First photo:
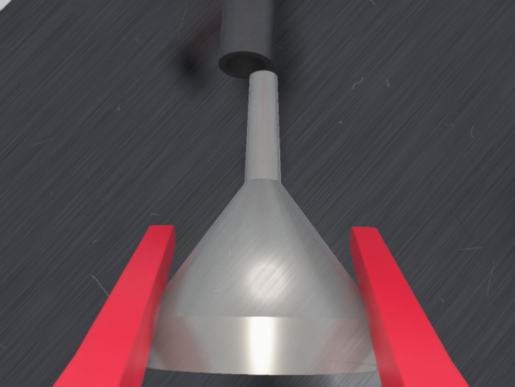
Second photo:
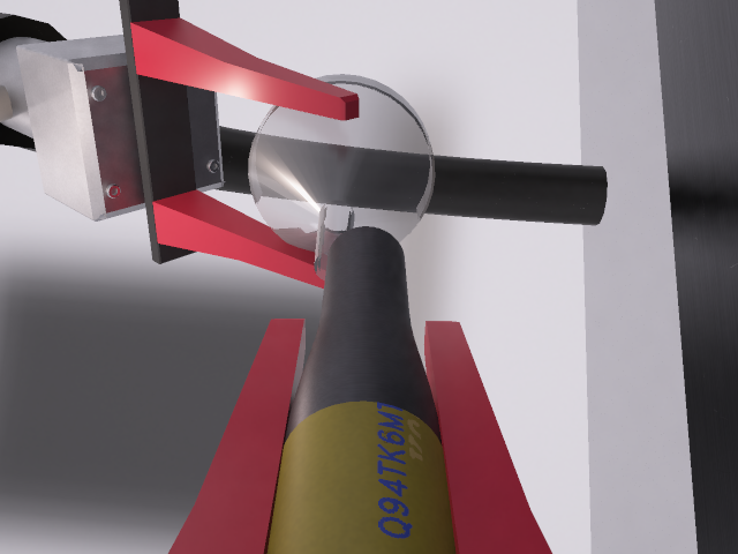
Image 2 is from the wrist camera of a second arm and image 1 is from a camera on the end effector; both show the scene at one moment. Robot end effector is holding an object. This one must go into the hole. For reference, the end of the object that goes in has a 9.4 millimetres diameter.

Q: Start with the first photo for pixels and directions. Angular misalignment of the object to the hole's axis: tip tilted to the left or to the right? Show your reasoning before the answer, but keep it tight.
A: Tip at (263,77)
50 mm back along its center line: (262,262)
If it were straight, that would be at (252,261)
The difference has a component of 9.5 px to the right
At about 4.08 px/mm, that's 9.5 / 4.08 = 2.3 mm
Its tail end leans asin(2.3 / 50) = 3° that way, so its tip points to the left
Answer: left

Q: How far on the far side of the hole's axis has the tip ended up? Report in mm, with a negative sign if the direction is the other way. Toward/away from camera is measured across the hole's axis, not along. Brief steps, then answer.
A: The first photo: tip at (263,77), hole at (246,66)
The second photo: tip at (331,267), hole at (366,261)
Let g be the gap along the axis, d the offset away from the first photo's camera, and s the offset to the right in the first photo
s ≈ 5.1 mm
In the first photo it looks 2.6 mm out along the axis: 0.87 g + 0.49 d - 0.01 s = 2.6
In the second photo it looks -7.8 mm across the axis (right is positive): 1.0 d + 0.05 s = -7.8
Solving: g = 7.6 mm, d = -8.1 mm
Answer: -8.1
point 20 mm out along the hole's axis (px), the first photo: (241,130)
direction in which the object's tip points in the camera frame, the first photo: [0.01, -0.96, 0.26]
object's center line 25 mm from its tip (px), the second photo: (335,224)
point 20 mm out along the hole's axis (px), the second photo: (366,221)
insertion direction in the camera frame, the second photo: [-0.02, 0.48, -0.88]
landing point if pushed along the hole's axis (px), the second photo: (329,283)
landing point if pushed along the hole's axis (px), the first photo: (264,52)
